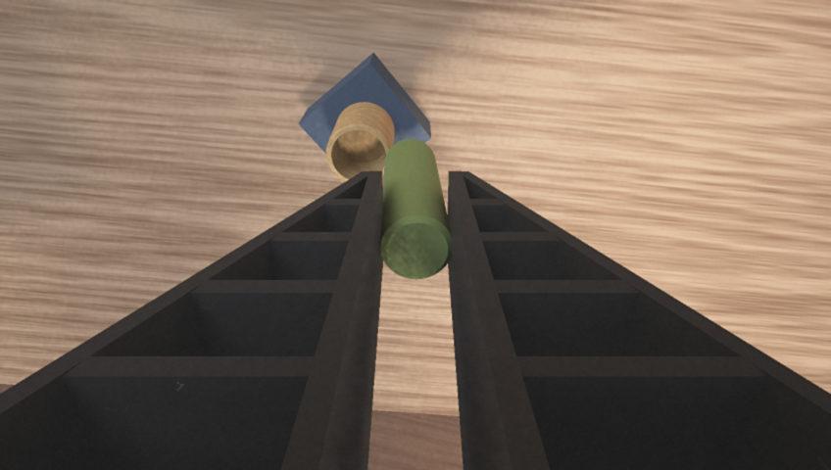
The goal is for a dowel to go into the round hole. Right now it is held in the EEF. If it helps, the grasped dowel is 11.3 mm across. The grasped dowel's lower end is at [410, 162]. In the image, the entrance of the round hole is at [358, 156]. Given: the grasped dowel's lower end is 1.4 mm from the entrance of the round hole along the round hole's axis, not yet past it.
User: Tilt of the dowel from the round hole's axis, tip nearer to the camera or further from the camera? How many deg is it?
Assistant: further, 3°
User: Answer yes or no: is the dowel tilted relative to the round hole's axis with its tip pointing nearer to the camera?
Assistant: no
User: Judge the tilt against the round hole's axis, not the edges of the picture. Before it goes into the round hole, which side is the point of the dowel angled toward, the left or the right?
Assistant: It's angled toward the left.
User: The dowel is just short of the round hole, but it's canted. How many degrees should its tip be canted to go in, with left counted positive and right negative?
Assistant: -2°
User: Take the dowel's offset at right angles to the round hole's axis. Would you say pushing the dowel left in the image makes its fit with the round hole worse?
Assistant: No
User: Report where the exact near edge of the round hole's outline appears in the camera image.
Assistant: [361, 130]
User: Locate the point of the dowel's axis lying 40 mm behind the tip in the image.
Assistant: [416, 246]
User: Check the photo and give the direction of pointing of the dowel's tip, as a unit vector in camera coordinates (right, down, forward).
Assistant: [-0.03, -0.45, 0.89]
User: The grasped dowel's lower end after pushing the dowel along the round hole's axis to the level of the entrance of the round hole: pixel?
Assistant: [410, 160]
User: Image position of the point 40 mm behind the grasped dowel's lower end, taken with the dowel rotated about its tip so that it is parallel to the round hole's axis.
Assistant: [408, 254]
